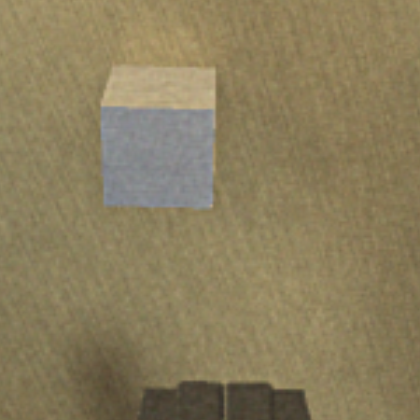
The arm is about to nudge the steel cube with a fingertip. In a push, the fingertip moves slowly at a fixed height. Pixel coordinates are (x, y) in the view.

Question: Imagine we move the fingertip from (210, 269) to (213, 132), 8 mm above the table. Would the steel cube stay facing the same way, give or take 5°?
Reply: No
